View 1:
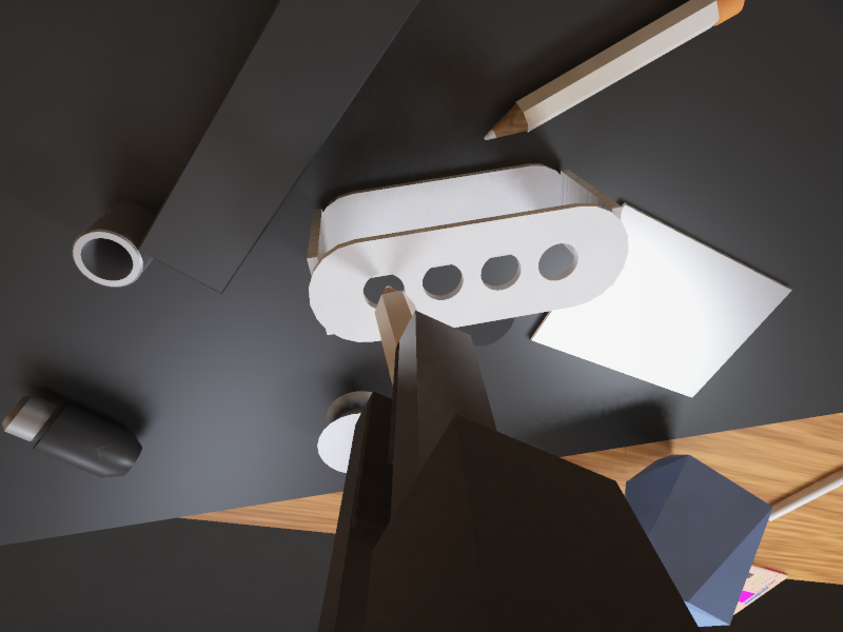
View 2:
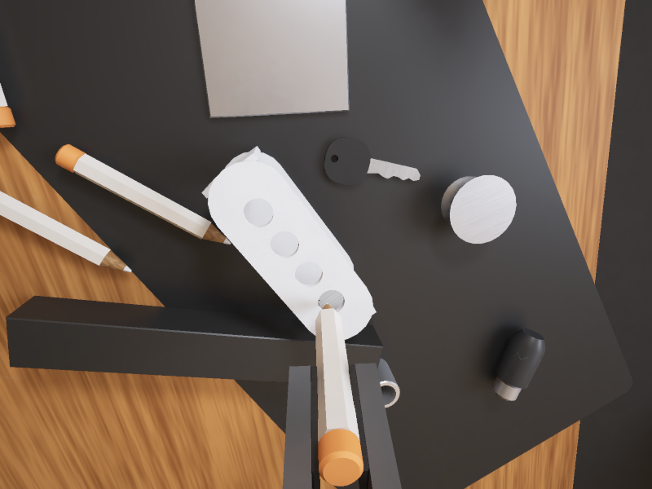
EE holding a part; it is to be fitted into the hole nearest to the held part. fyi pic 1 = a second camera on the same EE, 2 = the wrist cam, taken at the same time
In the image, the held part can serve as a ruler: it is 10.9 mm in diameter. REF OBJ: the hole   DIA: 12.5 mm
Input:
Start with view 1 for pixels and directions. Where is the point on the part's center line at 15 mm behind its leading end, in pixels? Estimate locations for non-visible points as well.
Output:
(395, 310)
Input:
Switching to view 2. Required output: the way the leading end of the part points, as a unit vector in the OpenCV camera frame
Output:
[-0.04, -0.31, 0.95]
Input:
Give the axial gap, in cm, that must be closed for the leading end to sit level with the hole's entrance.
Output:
0.11 cm
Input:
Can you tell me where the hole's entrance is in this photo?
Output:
(331, 302)
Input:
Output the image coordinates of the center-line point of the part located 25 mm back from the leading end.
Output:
(329, 332)
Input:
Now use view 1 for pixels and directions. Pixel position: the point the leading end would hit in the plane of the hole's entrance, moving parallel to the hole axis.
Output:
(387, 285)
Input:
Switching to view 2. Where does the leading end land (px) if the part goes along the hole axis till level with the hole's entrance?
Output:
(326, 302)
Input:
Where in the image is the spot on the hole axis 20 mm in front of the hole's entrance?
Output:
(338, 324)
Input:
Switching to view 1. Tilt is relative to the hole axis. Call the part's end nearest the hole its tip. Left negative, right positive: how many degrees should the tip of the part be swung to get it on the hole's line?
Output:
4°
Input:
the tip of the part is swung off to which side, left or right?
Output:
left
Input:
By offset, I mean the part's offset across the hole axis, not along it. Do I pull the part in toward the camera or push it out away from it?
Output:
Push it out away from the camera, 1.9 mm.
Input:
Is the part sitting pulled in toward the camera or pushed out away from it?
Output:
Pulled in toward the camera, 1.9 mm.
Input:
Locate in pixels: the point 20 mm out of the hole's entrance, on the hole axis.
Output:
(389, 329)
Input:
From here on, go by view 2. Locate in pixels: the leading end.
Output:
(326, 303)
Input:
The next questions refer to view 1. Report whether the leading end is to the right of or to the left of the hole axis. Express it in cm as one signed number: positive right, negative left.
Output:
0.12
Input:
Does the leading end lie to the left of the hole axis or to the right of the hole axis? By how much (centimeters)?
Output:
0.12 cm right
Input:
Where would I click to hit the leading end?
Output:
(387, 287)
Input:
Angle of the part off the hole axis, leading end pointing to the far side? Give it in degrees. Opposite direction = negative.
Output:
5
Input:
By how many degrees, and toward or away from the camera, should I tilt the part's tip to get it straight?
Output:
5 degrees, toward the camera.
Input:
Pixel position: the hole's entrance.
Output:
(384, 292)
